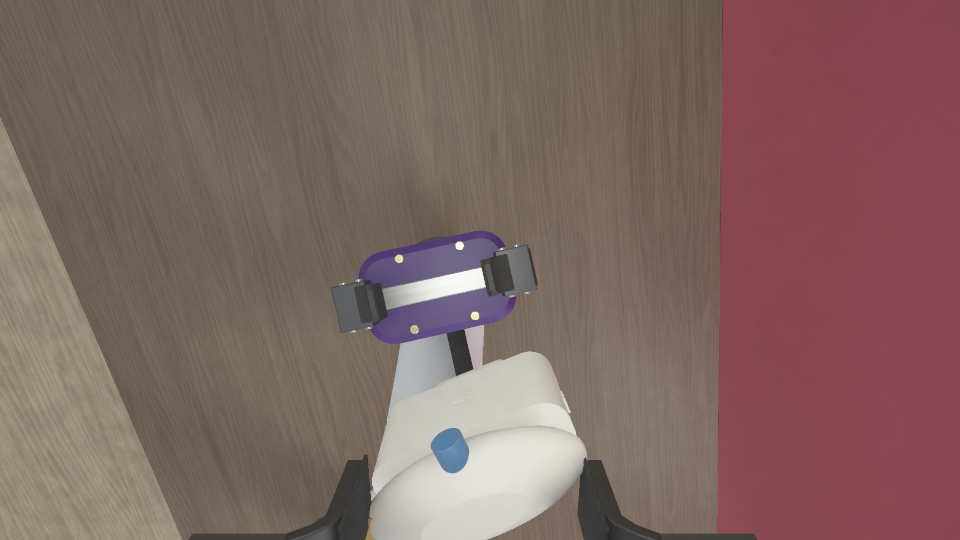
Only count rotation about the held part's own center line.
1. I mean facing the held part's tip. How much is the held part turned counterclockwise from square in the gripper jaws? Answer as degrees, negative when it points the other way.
-23
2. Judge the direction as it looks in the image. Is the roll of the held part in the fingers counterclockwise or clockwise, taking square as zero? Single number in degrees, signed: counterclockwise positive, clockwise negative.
23
